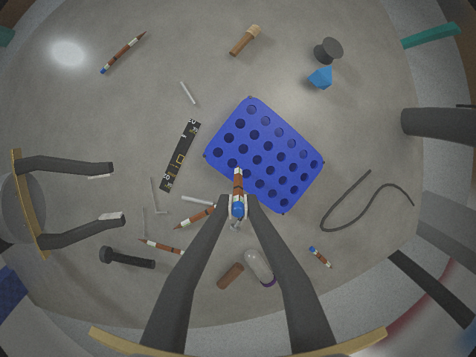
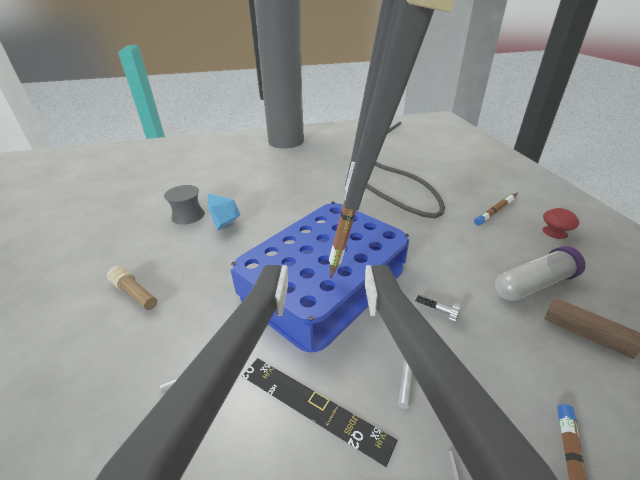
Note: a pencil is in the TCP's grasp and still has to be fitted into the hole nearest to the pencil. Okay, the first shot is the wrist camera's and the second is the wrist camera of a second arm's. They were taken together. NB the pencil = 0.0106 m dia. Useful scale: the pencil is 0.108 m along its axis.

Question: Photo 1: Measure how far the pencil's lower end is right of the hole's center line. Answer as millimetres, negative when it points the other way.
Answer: 7

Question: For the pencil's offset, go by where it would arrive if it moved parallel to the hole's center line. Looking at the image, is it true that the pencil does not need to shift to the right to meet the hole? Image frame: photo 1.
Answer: Yes

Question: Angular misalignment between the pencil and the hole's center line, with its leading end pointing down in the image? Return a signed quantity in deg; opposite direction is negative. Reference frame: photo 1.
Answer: -11

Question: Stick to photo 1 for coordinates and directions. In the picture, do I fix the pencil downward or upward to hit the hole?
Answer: Fix it upward in the picture.

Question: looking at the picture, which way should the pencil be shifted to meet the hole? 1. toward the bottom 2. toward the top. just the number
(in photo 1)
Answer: 2
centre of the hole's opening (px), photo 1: (232, 163)
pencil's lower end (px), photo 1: (237, 165)
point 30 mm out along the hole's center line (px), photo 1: (233, 167)
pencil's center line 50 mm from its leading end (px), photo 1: (237, 181)
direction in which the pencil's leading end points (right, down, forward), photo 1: [0.00, -0.41, 0.91]
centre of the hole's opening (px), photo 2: (327, 285)
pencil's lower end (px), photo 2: (330, 278)
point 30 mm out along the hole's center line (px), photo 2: (326, 258)
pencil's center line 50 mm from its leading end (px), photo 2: (342, 235)
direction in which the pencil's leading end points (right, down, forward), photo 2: [-0.17, 0.74, 0.65]
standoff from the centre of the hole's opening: 2 mm
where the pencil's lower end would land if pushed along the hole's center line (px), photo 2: (330, 279)
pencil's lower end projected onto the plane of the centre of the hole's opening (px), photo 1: (237, 165)

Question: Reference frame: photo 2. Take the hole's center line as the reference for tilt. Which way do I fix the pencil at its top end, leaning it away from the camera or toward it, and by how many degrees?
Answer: Away from the camera, 5°

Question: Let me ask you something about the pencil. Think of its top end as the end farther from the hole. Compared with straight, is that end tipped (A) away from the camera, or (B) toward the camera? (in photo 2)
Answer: B
